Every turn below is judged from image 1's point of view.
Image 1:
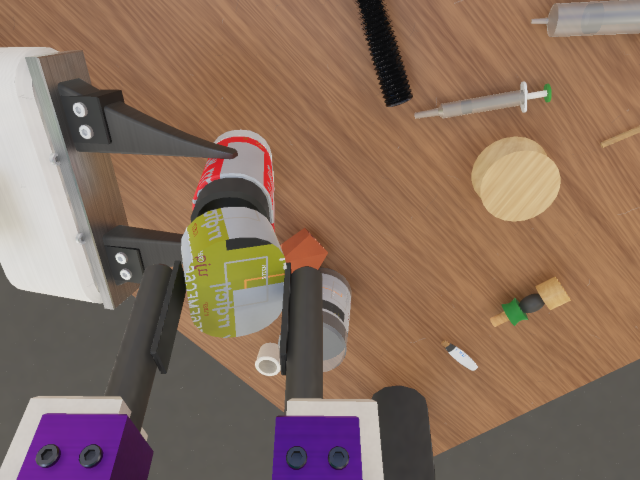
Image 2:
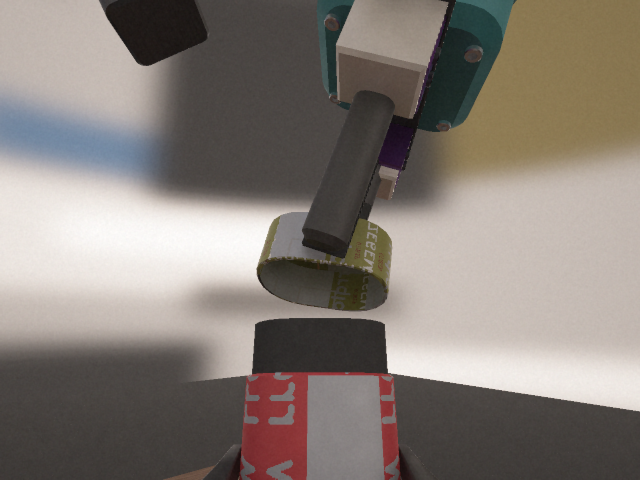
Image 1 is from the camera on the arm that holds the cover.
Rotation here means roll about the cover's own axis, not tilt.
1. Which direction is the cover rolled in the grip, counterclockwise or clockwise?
Clockwise
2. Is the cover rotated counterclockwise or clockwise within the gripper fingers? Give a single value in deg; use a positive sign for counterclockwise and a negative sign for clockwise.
-2
